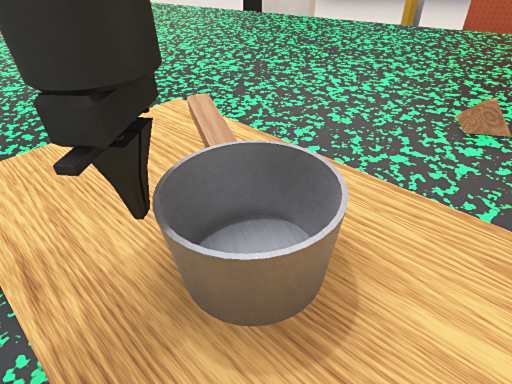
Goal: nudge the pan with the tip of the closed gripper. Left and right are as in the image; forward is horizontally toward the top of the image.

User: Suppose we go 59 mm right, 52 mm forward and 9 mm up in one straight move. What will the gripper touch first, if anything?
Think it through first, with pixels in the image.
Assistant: Path of the gripper's tip: (143, 214) to (230, 161)
Height above the table: 36 mm to 45 mm
After 24 mm, a finger hits the pan at (166, 172).
Answer: The pan
